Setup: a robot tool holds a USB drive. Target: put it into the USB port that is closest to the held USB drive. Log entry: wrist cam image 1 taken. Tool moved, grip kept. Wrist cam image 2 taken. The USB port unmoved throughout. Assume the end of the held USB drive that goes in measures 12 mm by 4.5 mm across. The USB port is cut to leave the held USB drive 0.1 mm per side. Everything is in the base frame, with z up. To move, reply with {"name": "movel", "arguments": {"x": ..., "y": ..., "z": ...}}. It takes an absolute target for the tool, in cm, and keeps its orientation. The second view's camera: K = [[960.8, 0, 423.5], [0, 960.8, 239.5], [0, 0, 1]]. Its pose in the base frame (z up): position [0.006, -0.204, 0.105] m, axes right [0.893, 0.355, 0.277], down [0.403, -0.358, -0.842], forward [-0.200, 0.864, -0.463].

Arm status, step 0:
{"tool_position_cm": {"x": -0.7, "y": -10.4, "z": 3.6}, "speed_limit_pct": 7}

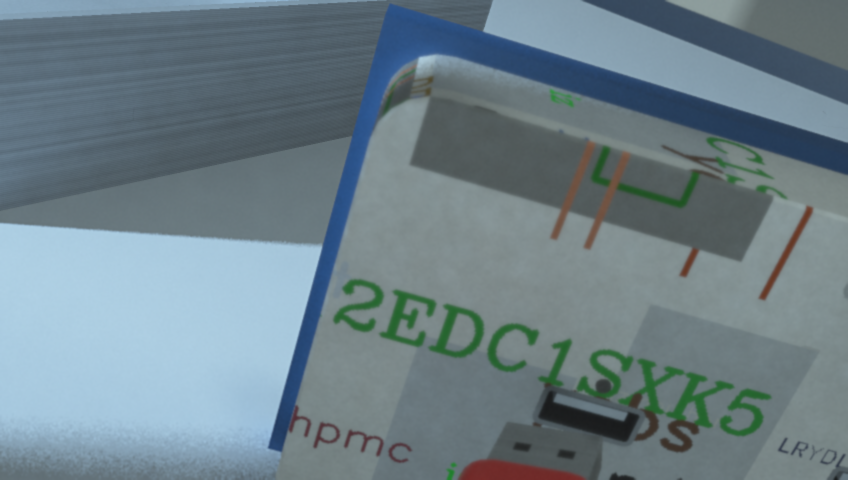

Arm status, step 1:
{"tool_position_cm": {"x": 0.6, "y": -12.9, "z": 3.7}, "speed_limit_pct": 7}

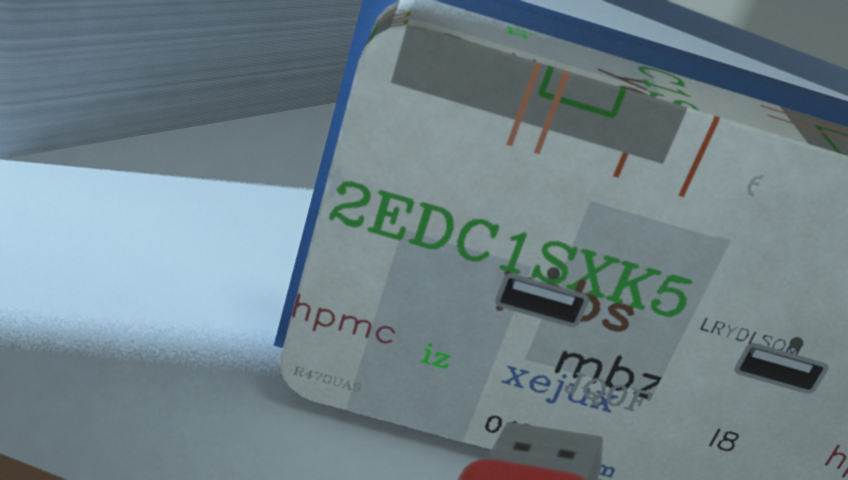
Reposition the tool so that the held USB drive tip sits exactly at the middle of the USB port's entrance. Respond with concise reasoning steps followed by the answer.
Now at {"x": 0.6, "y": -12.9, "z": 3.7}
Move by {"x": -1.0, "y": 3.2, "z": 0.0}
x: 0.6 - 1.0 = -0.4
y: -12.9 + 3.2 = -9.7
z: 3.7 + 0.0 = 3.7
Answer: {"name": "movel", "arguments": {"x": -0.4, "y": -9.7, "z": 3.7}}
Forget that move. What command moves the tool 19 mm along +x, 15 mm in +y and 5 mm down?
{"name": "movel", "arguments": {"x": 2.5, "y": -11.4, "z": 3.2}}
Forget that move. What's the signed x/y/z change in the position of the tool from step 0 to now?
{"x": 1.3, "y": -2.5, "z": 0.1}
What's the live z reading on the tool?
3.7
